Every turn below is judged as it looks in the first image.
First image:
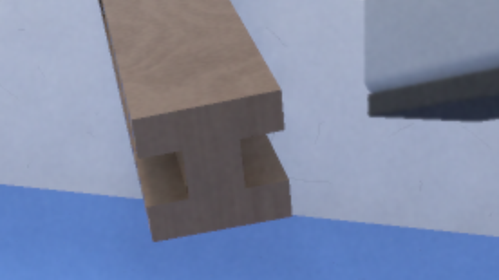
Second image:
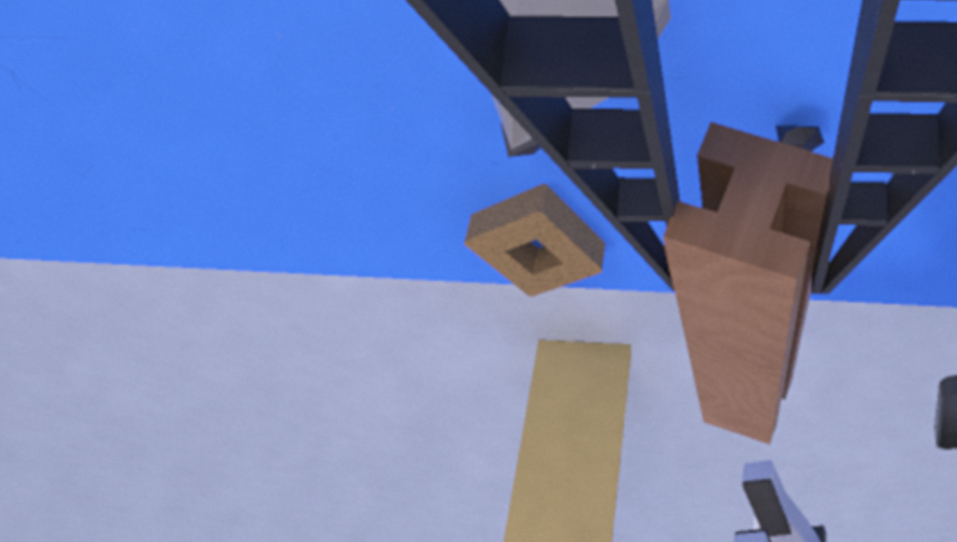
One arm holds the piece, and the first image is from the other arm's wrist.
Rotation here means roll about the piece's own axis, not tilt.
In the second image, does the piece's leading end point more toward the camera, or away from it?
Away
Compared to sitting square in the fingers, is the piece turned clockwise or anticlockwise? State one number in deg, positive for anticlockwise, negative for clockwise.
+17.9
